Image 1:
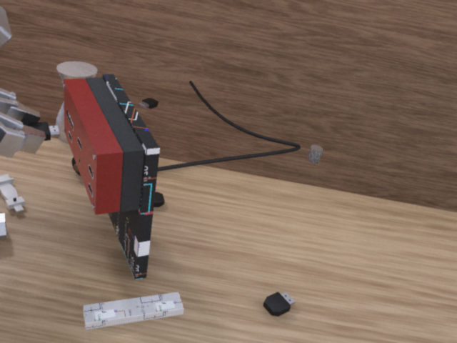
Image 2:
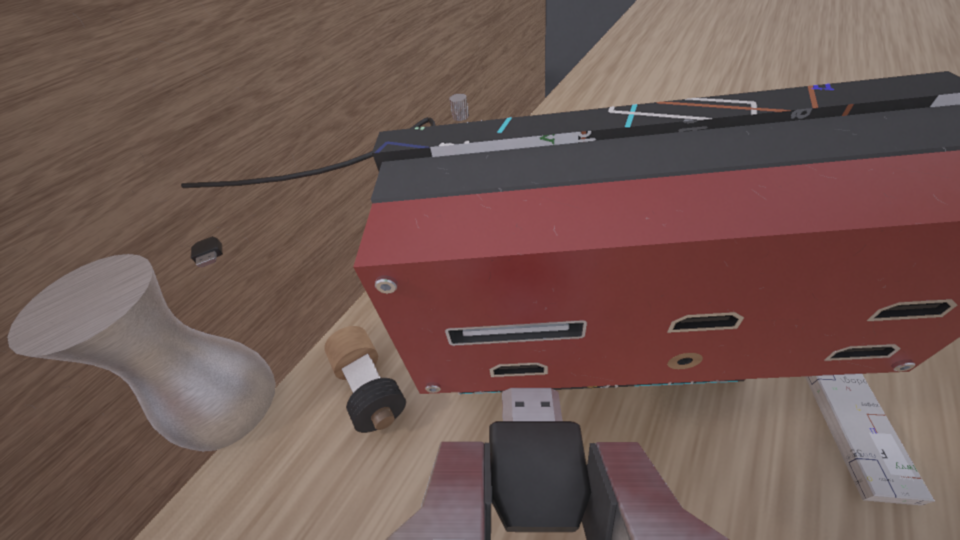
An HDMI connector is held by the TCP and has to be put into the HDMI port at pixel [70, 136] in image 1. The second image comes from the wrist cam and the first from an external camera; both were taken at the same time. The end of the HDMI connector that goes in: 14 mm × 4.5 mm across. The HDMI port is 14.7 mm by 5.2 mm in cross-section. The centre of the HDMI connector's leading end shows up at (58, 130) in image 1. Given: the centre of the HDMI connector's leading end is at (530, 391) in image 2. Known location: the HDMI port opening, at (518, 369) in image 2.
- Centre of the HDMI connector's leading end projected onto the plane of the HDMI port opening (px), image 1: (70, 129)
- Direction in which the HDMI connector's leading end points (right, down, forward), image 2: [0.01, -0.74, 0.67]
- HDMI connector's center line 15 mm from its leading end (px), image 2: (535, 454)
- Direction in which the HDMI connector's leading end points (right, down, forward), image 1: [0.89, -0.11, 0.44]
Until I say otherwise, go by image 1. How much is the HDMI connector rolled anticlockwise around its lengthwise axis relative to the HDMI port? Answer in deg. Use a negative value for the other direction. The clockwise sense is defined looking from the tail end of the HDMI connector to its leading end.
-7
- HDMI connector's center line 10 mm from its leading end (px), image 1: (48, 130)
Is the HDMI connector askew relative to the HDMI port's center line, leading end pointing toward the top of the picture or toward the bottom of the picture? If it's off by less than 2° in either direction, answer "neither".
neither
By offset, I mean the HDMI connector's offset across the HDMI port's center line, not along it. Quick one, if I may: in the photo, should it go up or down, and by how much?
Down, 6.8 mm
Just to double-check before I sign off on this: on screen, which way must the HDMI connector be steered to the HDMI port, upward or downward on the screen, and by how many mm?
Downward, 6.8 mm
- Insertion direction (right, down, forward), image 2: [0.01, -0.74, 0.67]
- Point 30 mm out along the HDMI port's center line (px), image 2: (526, 484)
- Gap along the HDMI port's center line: 11.1 mm
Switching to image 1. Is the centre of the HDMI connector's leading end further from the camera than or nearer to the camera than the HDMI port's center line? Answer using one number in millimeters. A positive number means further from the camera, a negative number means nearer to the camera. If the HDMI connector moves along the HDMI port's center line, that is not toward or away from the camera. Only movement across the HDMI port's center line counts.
-7.0
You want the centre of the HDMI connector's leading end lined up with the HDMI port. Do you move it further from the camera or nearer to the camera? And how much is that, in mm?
7.0 mm further
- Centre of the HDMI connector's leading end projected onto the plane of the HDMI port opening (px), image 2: (526, 352)
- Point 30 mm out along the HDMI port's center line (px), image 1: (38, 138)
